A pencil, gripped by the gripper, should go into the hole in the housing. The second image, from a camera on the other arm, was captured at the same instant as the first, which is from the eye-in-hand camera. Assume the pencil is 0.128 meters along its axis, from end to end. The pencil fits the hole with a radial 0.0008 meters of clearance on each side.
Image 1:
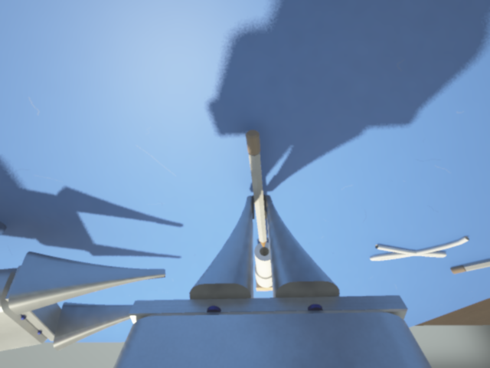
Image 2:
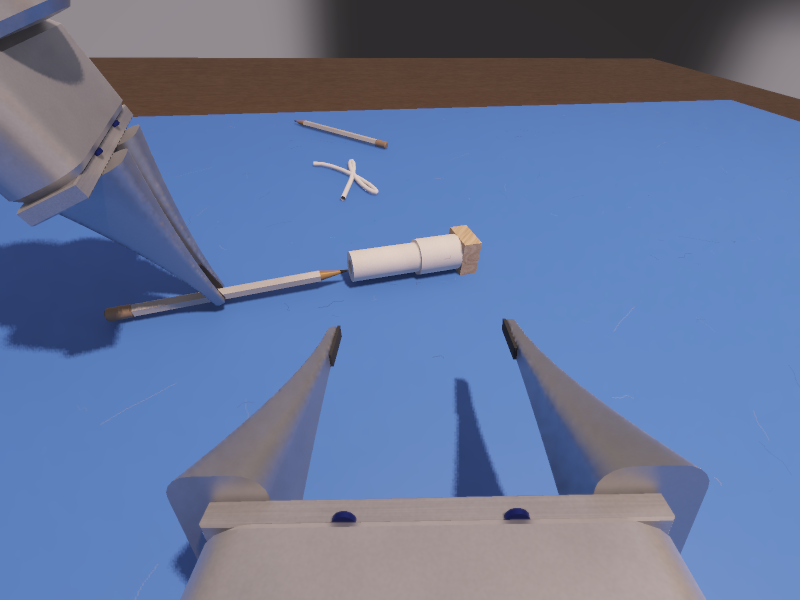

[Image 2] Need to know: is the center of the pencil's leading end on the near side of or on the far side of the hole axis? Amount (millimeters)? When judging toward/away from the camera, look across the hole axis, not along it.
Far side, 1 mm
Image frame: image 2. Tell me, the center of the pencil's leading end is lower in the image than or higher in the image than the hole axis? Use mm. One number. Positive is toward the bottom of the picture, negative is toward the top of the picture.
2
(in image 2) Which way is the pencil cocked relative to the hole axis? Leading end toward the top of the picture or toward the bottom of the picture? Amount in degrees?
Up, 2 degrees
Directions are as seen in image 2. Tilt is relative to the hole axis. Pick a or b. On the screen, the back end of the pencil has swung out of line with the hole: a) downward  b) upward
a
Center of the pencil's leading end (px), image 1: (263, 247)
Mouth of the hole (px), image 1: (264, 251)
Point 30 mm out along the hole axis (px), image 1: (263, 235)
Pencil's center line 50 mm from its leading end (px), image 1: (260, 217)
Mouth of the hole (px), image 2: (350, 266)
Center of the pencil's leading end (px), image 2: (346, 270)
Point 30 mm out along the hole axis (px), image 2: (299, 274)
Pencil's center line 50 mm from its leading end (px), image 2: (261, 286)
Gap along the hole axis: 2 mm
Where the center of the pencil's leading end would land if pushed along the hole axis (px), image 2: (350, 270)
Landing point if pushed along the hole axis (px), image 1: (263, 248)
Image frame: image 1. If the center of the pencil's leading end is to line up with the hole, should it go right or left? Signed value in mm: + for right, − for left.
0
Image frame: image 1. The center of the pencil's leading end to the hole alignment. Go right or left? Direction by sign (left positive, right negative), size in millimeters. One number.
0
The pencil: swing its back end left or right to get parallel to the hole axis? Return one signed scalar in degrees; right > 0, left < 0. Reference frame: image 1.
1
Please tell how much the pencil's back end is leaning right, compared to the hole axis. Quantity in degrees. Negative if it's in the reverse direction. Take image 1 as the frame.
-1
